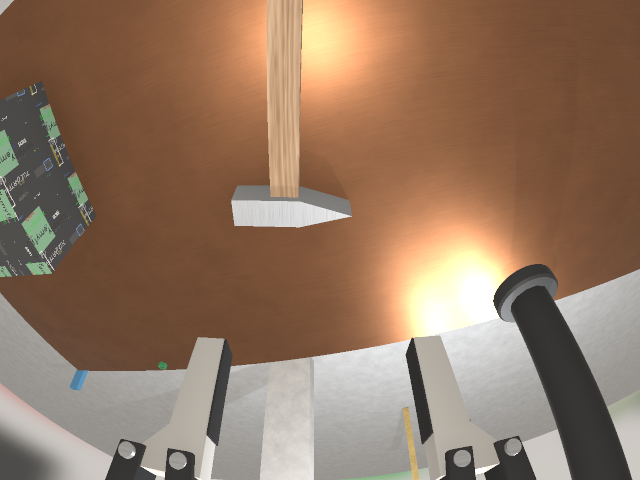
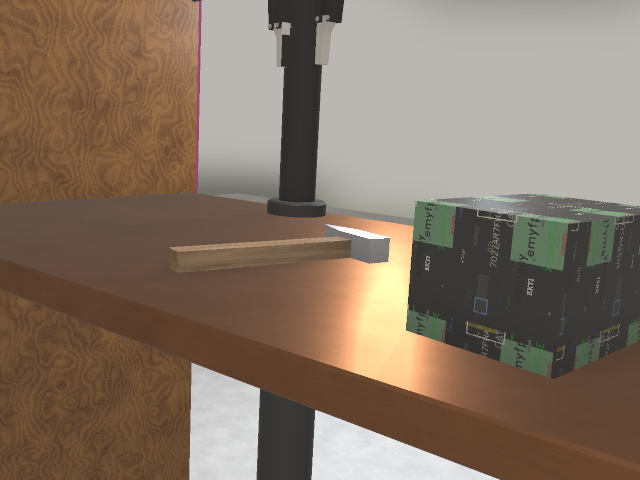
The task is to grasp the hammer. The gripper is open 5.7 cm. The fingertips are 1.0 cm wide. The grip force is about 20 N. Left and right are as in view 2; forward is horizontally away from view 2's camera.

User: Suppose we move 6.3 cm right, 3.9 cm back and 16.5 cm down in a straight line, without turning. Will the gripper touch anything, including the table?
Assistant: No.
